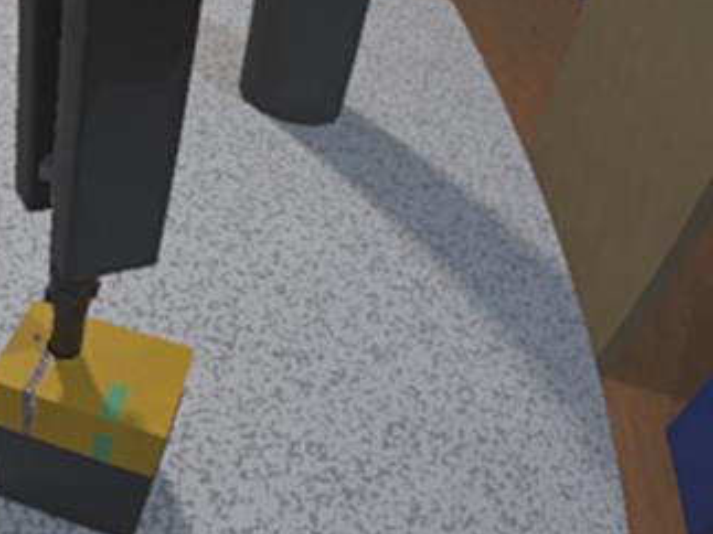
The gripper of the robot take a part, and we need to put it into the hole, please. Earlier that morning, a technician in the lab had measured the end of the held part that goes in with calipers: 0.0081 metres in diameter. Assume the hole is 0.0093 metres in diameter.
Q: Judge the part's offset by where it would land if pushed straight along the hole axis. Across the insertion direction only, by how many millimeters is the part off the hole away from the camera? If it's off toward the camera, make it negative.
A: -1.9 mm
